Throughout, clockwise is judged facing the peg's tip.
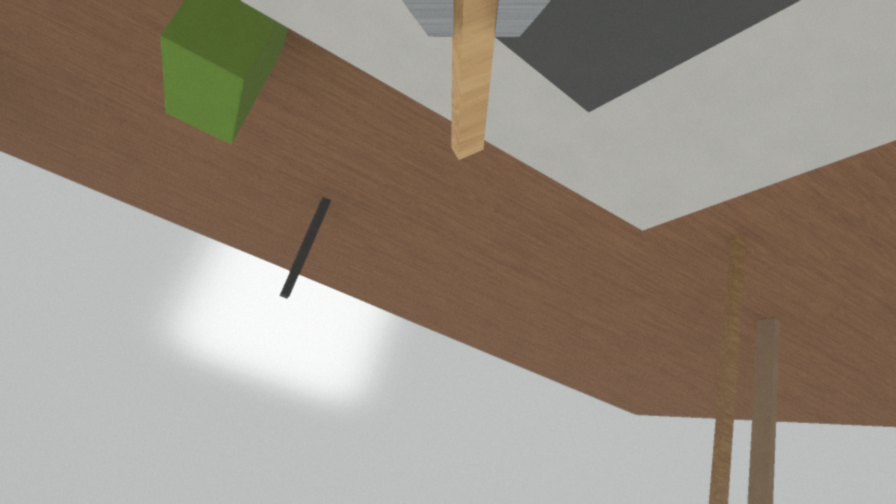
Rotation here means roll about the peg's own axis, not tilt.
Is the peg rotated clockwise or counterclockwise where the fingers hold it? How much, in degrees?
26° clockwise
